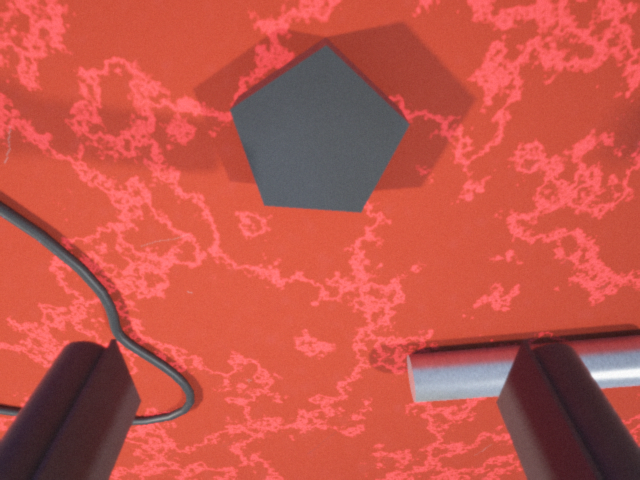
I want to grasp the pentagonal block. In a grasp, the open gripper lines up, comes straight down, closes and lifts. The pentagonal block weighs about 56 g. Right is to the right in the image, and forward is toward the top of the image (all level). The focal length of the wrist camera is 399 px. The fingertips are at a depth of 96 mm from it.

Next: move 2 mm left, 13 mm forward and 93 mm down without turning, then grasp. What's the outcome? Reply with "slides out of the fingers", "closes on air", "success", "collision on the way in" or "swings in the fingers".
success
